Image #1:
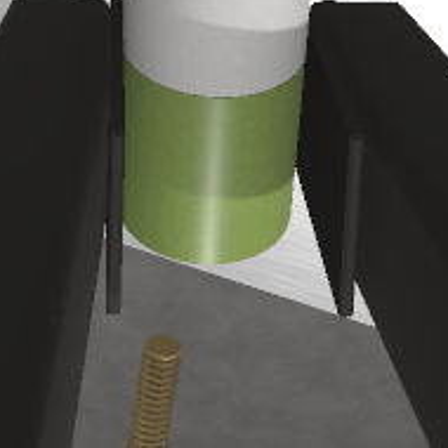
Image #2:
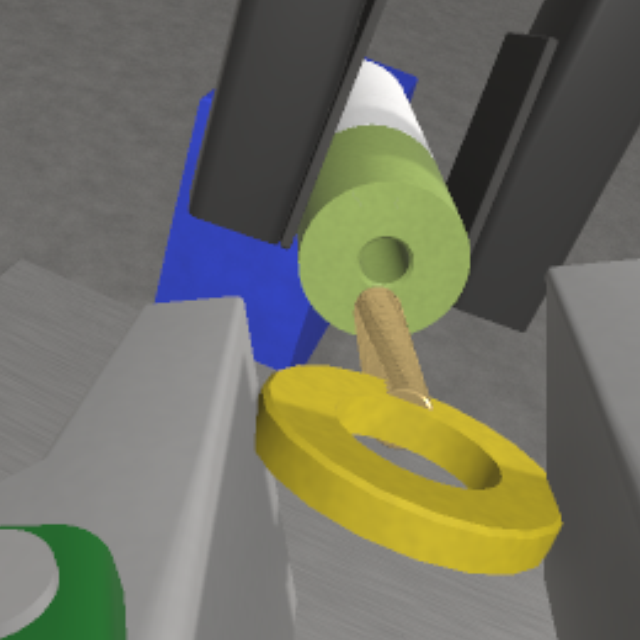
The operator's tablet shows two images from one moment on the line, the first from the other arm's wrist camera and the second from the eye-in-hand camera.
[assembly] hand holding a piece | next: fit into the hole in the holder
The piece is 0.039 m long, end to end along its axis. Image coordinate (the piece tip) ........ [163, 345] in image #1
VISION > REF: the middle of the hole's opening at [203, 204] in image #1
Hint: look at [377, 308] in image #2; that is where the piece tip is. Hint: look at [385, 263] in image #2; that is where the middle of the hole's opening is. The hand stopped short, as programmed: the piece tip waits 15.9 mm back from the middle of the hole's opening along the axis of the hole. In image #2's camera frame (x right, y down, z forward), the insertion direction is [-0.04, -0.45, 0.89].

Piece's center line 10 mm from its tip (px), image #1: [149, 431]
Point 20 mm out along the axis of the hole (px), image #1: [194, 360]
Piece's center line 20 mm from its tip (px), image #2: [395, 392]
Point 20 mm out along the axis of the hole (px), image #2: [409, 368]
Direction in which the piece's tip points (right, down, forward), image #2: [0.00, -0.25, 0.97]
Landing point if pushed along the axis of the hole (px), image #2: [362, 232]
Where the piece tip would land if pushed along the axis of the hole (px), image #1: [169, 218]

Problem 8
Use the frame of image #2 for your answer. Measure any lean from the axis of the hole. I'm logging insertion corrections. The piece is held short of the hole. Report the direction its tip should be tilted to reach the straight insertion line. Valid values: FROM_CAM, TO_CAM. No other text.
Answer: TO_CAM

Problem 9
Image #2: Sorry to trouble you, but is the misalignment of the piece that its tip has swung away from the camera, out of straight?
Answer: Yes

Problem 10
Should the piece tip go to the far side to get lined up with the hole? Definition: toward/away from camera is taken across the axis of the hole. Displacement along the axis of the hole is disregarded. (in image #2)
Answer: Yes

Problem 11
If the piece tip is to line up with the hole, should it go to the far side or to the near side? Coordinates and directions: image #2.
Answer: Far side

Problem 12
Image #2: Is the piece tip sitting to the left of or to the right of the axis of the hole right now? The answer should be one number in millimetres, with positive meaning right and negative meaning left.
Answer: -1.6

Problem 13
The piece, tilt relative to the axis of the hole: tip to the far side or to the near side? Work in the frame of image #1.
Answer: Far side
